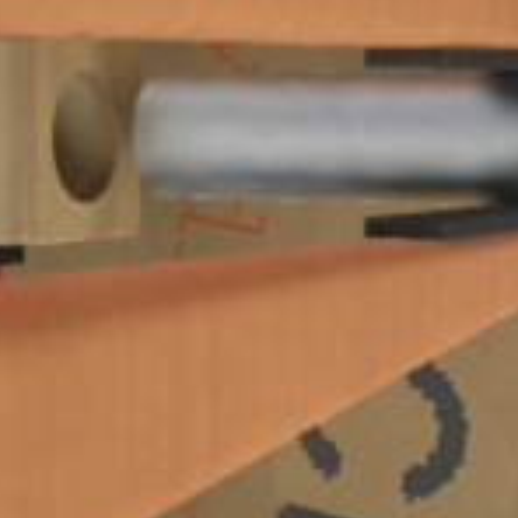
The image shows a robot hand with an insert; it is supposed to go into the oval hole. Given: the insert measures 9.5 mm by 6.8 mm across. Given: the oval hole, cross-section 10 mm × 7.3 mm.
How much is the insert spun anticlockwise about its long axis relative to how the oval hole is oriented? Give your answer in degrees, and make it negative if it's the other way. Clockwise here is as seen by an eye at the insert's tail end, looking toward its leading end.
0

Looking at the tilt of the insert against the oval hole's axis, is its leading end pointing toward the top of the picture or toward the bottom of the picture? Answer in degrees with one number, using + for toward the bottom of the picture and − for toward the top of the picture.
0

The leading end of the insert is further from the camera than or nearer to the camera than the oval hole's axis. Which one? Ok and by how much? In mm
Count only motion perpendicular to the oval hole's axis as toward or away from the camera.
Further, 4 mm

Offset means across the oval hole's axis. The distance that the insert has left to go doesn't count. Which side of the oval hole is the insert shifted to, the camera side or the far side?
The far side, 4 mm.

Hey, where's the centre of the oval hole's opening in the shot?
(86, 136)

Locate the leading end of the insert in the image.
(163, 134)

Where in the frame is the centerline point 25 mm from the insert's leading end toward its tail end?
(451, 137)

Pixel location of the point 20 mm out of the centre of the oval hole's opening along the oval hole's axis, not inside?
(314, 138)

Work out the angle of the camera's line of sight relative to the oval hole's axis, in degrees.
50 degrees

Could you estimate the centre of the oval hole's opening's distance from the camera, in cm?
16.5 cm

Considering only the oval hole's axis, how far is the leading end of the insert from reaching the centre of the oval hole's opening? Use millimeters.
4 mm

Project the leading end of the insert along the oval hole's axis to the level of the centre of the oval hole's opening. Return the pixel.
(124, 134)
